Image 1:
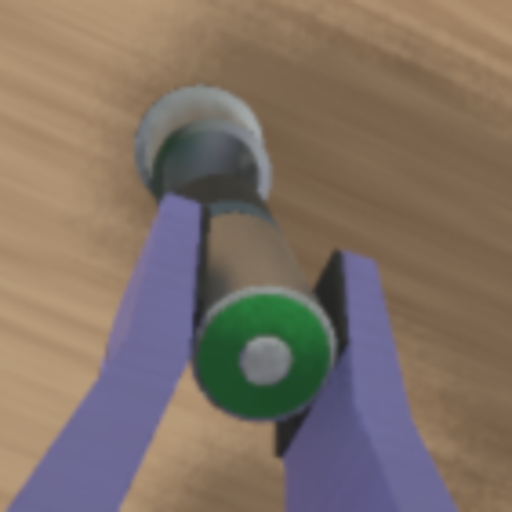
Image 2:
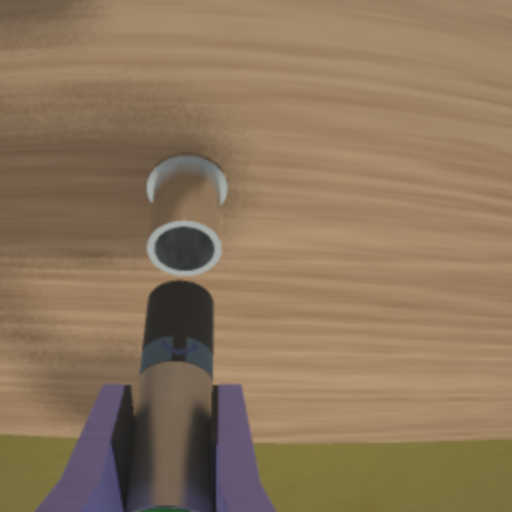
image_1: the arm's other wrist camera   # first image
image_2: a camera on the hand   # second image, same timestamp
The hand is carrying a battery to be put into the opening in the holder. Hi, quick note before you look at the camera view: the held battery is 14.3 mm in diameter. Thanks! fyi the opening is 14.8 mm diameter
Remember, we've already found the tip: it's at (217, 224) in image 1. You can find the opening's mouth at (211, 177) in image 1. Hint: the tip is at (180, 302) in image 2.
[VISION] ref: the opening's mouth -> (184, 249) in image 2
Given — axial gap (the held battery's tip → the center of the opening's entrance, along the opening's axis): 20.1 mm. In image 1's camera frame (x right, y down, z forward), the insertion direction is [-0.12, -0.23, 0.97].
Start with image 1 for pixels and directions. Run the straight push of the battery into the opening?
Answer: No. Swing the battery's back end 2° toward the top of the picture, pivoting on its tip. Shift the battery 0.9 mm to the right and 2.6 mm toward the top of the picture. Then guide it straight in.
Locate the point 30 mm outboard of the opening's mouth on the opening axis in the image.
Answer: (230, 221)
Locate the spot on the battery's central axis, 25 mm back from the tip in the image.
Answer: (236, 280)
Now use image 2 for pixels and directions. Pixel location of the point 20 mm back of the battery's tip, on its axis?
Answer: (176, 377)
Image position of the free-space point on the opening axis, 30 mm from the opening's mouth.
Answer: (180, 346)
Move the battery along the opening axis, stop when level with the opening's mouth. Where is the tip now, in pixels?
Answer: (183, 241)
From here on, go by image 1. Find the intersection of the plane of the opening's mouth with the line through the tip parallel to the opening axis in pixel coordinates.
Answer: (205, 195)
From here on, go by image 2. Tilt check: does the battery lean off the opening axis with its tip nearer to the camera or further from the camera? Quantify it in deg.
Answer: 2° further
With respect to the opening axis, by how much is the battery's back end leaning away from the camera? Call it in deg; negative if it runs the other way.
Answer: -2
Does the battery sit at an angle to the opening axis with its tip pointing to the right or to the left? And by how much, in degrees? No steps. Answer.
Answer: 1° right
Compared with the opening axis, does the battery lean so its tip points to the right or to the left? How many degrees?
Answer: 1° right
